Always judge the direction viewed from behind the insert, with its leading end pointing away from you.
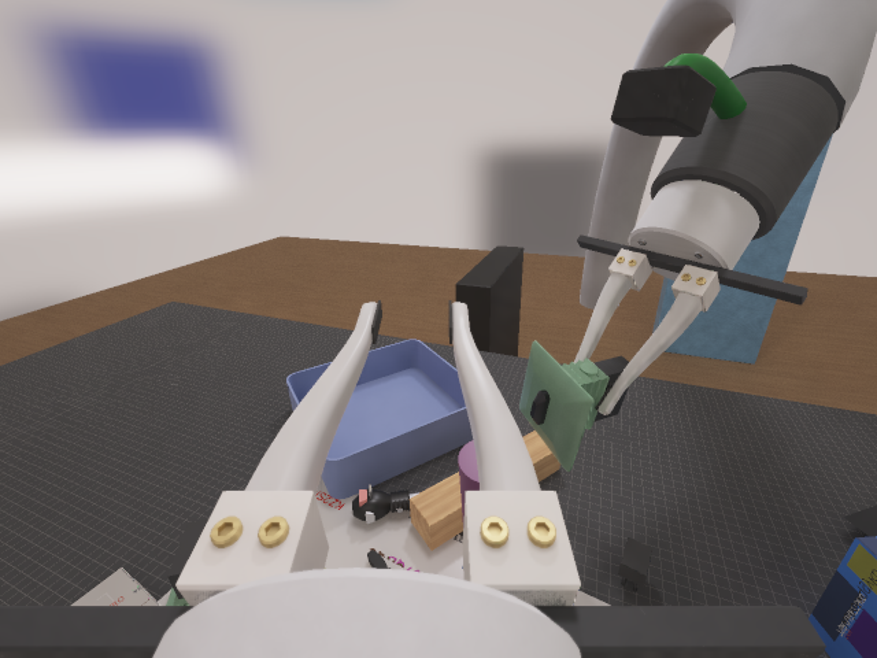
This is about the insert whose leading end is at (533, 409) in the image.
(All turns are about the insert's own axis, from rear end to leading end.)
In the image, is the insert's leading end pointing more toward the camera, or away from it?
toward
